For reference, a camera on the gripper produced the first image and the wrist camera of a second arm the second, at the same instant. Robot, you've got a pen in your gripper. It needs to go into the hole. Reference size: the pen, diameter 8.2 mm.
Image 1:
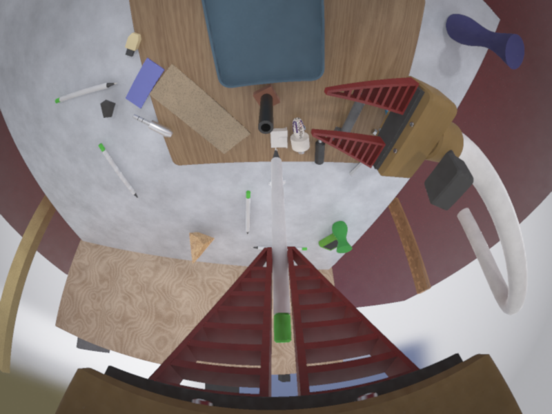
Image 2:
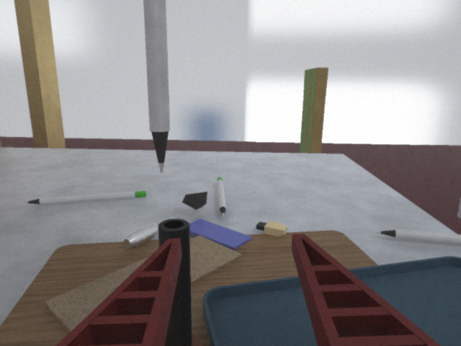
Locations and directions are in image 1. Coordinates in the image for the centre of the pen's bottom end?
(275, 148)
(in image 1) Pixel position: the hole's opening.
(265, 127)
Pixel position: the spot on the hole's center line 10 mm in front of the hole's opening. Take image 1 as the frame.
(265, 133)
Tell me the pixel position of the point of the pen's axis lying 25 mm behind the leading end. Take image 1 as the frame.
(276, 167)
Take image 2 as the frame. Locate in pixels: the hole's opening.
(173, 224)
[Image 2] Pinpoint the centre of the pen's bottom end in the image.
(161, 172)
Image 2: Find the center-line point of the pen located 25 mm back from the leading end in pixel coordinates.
(159, 112)
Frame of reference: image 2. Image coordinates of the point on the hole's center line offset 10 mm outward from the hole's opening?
(173, 204)
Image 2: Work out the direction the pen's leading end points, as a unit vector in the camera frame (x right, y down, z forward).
[-0.01, 0.97, 0.26]
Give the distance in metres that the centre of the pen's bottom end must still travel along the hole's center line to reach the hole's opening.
0.027 m
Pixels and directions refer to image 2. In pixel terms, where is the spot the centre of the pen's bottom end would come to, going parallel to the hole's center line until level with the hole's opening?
(164, 232)
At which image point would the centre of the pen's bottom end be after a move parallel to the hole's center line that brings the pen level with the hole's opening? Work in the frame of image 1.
(275, 131)
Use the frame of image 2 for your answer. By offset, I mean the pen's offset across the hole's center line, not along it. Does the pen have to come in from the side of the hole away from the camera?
No
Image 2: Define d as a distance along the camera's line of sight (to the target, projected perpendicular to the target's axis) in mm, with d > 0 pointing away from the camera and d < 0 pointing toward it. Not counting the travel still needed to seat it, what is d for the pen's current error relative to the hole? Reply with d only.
-8
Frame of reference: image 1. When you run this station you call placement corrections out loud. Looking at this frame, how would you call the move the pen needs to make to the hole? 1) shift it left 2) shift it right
1
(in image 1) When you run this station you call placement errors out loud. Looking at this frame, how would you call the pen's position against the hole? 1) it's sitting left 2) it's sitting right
2
